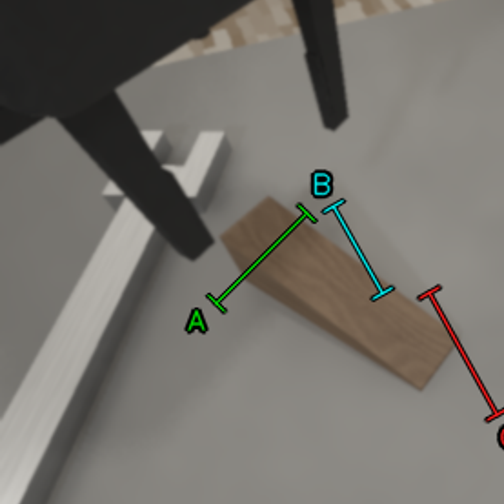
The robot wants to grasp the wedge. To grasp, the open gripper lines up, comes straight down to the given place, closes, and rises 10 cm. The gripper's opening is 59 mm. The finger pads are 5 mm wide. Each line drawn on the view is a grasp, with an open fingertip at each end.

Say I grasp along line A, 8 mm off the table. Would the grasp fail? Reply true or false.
false
